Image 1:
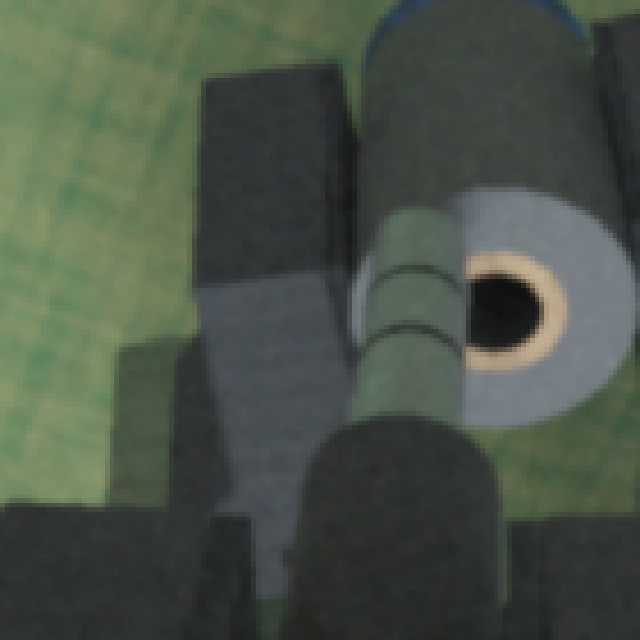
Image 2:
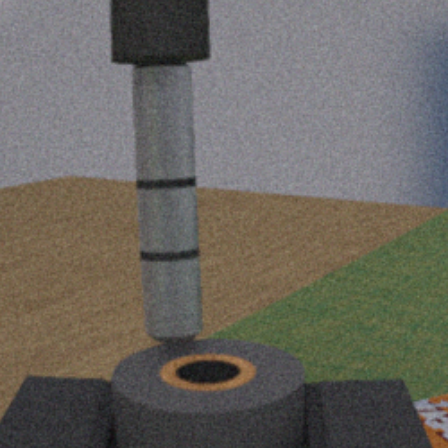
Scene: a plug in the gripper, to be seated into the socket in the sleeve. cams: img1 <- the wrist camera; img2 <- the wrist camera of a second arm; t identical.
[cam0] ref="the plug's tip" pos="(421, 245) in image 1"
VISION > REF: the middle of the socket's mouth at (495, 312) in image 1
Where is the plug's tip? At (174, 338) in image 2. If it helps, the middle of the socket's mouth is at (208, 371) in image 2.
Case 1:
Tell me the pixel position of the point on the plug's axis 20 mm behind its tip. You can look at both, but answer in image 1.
(408, 401)

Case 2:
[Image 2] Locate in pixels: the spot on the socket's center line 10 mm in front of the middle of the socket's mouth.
(205, 276)

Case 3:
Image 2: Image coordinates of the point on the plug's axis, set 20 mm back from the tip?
(164, 154)

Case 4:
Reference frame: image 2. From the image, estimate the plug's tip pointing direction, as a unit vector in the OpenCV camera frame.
[0.04, 1.00, 0.05]

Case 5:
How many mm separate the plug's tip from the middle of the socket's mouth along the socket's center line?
1.1 mm

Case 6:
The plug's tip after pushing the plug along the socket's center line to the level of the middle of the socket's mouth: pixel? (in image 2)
(175, 347)

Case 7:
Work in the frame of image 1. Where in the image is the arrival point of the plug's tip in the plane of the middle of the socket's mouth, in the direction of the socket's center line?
(420, 236)

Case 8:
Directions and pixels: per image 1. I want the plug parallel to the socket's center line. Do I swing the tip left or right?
Left

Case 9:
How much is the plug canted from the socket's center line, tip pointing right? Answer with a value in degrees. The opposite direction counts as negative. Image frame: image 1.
2

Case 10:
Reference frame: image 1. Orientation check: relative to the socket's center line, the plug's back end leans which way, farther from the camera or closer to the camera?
Closer

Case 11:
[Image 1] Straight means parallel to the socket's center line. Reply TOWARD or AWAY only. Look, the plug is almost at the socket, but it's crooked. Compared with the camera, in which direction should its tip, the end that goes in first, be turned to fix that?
TOWARD

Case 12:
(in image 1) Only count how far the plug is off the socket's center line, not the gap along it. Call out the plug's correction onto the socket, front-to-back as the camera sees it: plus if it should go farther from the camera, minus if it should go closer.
+6.4 mm

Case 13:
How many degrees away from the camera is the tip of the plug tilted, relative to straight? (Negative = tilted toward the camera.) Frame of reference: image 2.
-5°

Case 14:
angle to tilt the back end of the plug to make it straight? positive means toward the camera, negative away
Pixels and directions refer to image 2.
+5°
